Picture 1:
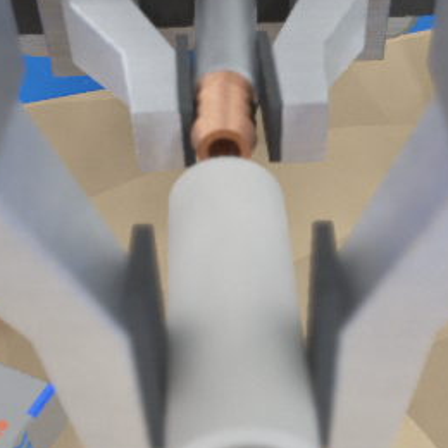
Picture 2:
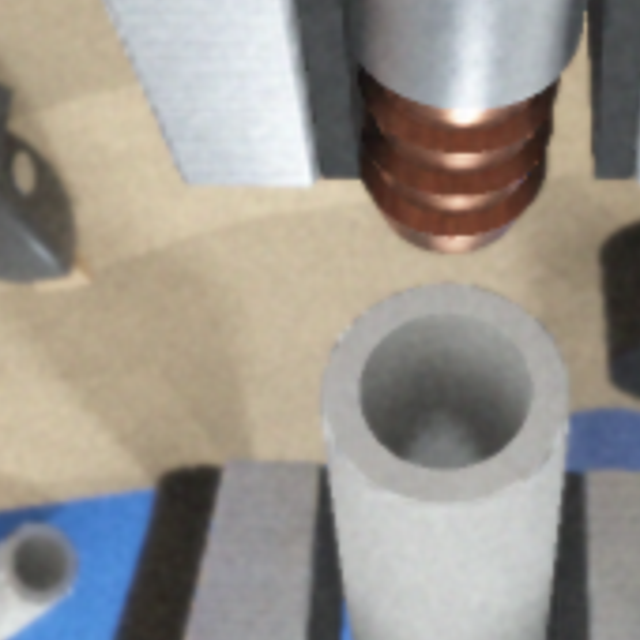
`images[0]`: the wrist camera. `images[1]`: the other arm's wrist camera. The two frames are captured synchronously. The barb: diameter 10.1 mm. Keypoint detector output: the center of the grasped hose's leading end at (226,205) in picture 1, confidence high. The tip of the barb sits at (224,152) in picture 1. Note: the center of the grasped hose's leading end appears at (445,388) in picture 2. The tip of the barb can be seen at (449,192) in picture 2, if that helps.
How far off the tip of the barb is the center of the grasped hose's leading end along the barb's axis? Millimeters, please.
16.6 mm
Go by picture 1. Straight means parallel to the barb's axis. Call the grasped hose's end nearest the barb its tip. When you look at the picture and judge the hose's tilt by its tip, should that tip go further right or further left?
The tip should go further right.
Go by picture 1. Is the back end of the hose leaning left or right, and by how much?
Right, 3°
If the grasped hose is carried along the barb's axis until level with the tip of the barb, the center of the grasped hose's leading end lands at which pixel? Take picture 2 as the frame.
(458,240)
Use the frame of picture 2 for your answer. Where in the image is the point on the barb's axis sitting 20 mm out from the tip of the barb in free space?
(436,370)
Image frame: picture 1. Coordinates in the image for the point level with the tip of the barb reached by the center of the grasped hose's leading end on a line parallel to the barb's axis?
(226,134)
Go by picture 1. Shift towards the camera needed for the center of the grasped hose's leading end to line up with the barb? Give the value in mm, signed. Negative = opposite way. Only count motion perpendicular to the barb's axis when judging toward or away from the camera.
-3.1
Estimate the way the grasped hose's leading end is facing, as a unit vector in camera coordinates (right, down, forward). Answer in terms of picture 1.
[-0.07, -0.75, 0.65]
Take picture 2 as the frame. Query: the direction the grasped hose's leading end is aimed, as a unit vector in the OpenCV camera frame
[0.02, -0.64, -0.76]
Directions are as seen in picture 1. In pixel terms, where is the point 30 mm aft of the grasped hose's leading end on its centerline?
(238,379)
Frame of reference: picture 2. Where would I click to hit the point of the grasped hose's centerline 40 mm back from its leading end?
(448,630)
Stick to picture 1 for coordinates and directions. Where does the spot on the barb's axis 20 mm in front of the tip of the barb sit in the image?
(223,239)
